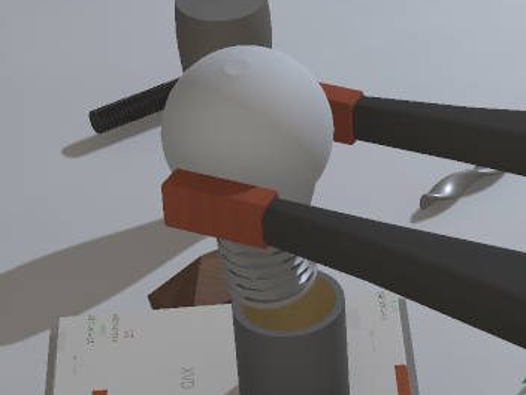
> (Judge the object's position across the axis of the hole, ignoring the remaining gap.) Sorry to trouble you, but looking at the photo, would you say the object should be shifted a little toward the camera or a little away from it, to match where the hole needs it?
away

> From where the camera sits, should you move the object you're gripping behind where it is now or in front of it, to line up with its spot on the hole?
Behind

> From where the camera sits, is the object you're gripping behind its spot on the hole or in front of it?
In front

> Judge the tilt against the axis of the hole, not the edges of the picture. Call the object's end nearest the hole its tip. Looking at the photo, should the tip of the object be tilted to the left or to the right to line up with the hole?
To the left.

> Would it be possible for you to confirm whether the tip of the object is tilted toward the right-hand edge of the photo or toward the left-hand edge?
It is tilted toward the right-hand edge.

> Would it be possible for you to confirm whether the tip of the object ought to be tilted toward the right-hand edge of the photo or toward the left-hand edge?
It ought to be tilted toward the left-hand edge.

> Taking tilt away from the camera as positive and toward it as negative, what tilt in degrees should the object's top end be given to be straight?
+8°

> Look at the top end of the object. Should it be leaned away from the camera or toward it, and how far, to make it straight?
Away from the camera, 8 degrees

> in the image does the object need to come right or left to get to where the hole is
right

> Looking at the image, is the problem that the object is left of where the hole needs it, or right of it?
It's left of it.
